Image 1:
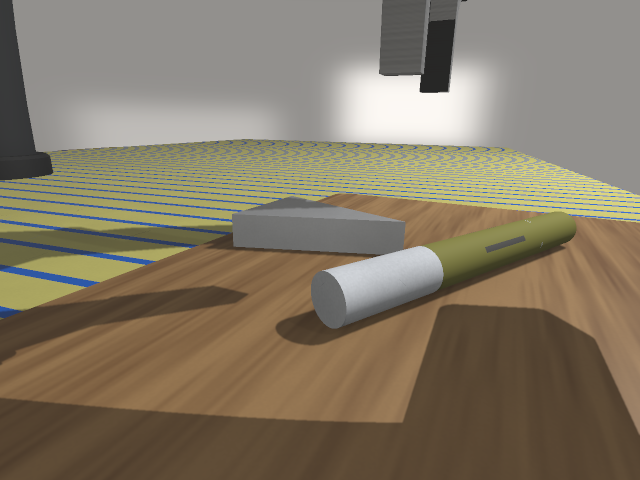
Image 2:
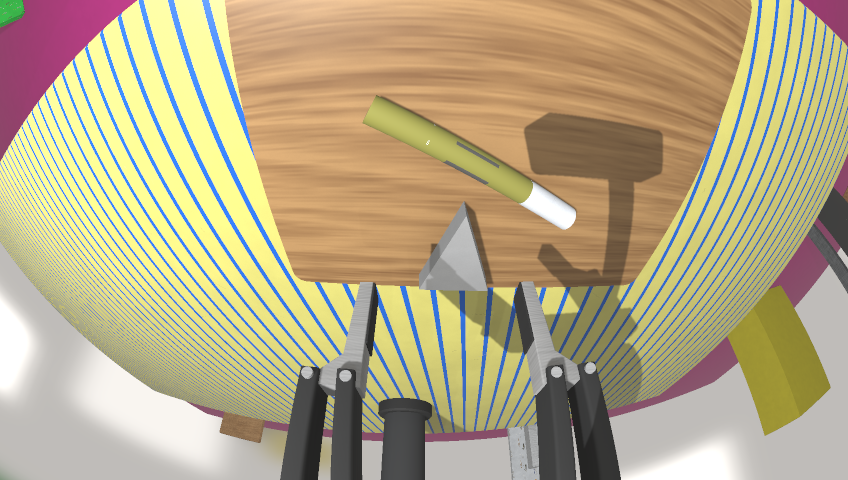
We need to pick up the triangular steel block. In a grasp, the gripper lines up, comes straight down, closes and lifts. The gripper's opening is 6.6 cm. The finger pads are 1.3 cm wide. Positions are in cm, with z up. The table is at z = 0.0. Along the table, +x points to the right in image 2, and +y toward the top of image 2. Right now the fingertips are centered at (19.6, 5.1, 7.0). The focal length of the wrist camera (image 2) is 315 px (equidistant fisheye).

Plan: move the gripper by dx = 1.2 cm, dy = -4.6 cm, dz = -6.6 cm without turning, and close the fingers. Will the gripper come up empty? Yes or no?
No

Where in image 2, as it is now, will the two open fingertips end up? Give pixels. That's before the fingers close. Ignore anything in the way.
(410, 257) and (501, 257)
